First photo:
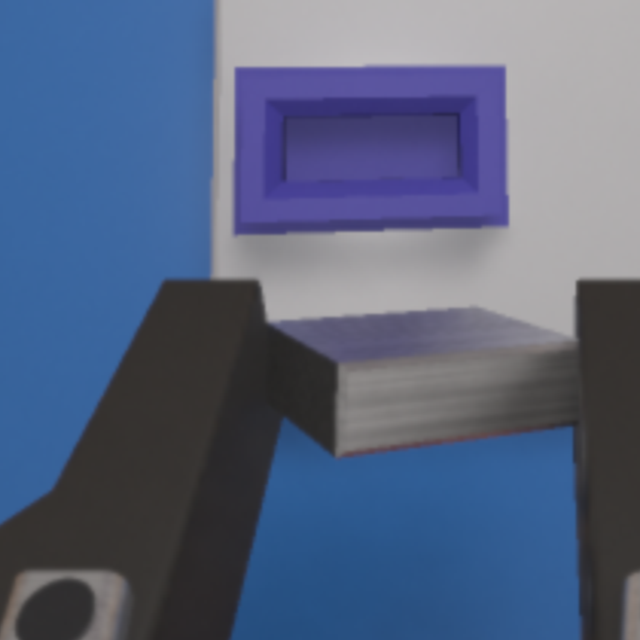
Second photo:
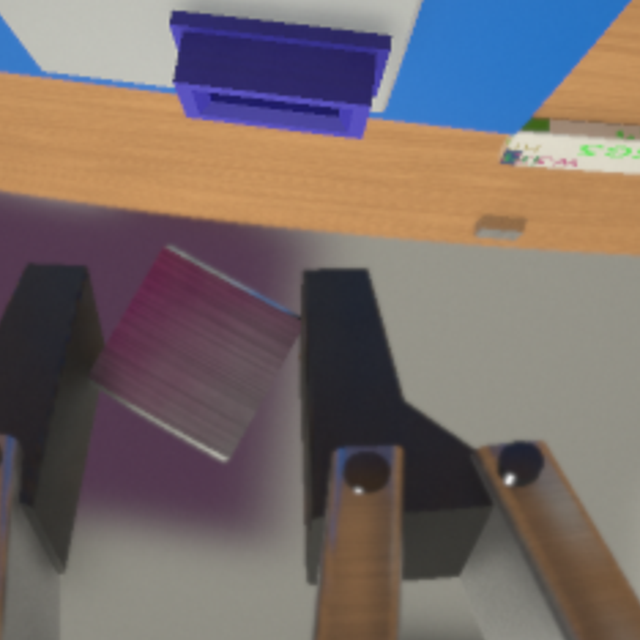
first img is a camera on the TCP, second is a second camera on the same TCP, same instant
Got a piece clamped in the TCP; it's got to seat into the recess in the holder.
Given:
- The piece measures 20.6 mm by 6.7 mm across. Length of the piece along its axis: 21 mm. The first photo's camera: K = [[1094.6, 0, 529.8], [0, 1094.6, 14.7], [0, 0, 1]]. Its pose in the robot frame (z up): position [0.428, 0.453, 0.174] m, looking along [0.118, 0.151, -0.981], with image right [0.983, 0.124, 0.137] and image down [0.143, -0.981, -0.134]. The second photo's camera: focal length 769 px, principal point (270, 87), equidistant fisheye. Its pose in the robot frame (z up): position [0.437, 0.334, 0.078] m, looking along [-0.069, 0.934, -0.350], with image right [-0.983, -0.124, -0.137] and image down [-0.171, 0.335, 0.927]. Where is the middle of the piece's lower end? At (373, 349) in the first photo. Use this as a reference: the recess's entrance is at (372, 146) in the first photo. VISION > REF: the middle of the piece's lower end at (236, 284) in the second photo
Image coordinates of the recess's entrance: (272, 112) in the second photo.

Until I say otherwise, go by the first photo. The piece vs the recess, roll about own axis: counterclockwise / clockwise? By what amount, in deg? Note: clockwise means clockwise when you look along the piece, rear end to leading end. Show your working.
Across its leading end, its midline runs from (372, 380) to (373, 319)
Matched to the recess, that would run from (373, 380) to (373, 319)
So it's rolled about 1° clockwise
So: 1° clockwise
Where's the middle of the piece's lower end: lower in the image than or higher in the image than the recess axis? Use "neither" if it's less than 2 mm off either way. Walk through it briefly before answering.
Leading end at (373, 349), recess at (372, 146)
Gap along the axis ≈ 30.8 mm
Pushed straight in, it lands at (374, 307)
Its miss has a component of 160.7 px down in the image
Scale that way ≈ 8.35 px/mm
Offset = 160.7 / 8.35 = 19.2 mm
So: lower
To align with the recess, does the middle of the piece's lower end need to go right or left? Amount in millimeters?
0.6 mm left
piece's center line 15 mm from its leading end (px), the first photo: (438, 381)
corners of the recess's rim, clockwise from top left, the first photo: (281, 115), (461, 112), (462, 177), (280, 182)
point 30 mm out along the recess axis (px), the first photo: (371, 141)
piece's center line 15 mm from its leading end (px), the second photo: (180, 382)
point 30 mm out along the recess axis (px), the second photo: (246, 292)
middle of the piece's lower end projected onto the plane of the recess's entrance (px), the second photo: (268, 68)
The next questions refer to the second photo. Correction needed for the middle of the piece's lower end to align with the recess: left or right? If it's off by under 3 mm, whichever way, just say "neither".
neither
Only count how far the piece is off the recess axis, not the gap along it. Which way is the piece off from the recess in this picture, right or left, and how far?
Left, 1.5 mm
